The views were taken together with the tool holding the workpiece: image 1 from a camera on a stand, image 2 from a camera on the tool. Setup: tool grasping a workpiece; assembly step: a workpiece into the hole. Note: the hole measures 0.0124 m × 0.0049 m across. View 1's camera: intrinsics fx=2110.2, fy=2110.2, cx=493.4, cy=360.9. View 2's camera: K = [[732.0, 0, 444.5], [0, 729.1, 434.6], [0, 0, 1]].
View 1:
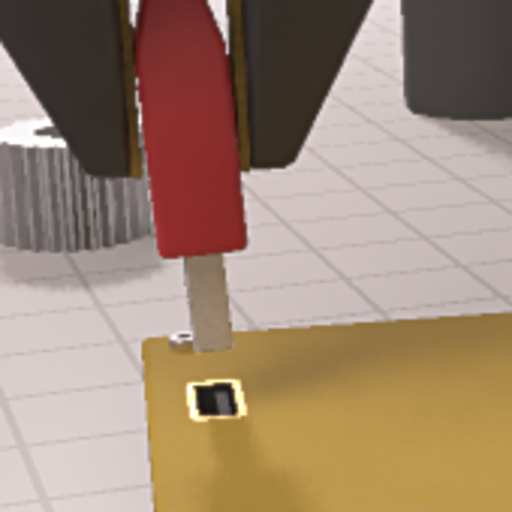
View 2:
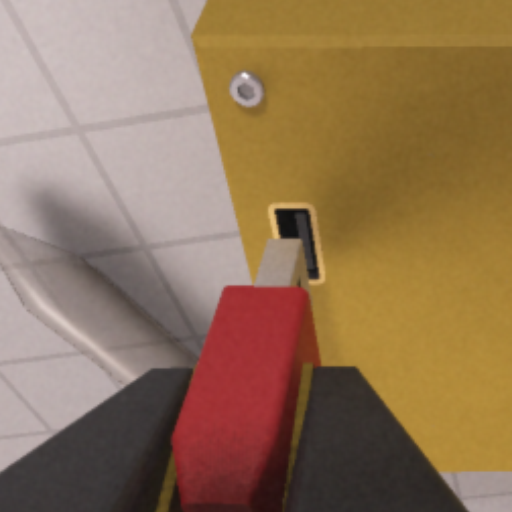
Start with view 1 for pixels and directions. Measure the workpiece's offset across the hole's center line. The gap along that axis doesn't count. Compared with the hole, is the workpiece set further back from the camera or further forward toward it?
Further back
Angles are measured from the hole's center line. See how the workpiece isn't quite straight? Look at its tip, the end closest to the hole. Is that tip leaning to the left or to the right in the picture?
Right
